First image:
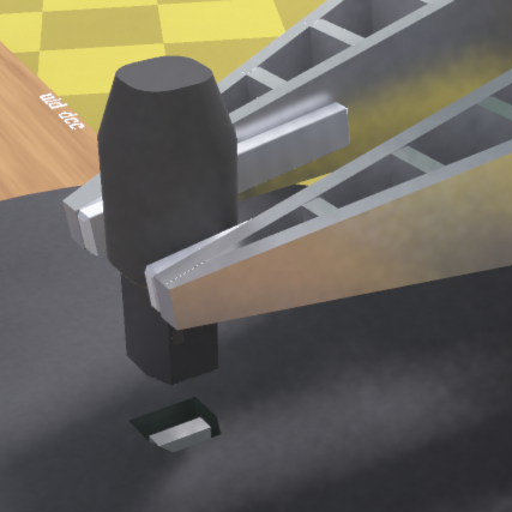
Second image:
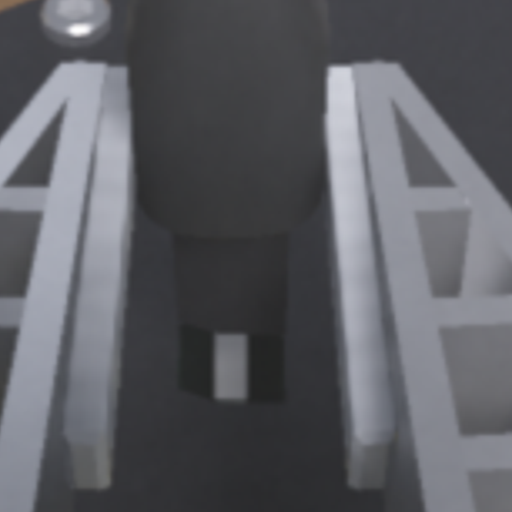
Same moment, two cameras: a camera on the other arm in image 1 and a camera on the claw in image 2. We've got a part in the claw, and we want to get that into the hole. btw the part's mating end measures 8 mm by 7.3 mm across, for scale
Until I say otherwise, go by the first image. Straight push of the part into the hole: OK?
Yes. It's lined up and straight, so slide it straight in.
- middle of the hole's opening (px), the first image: [179, 425]
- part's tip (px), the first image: [177, 362]
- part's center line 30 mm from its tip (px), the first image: [164, 81]
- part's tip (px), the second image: [231, 291]
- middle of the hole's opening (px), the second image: [231, 356]
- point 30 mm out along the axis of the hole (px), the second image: [231, 56]
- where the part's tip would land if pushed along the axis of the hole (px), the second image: [231, 358]
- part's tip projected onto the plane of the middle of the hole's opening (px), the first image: [180, 425]
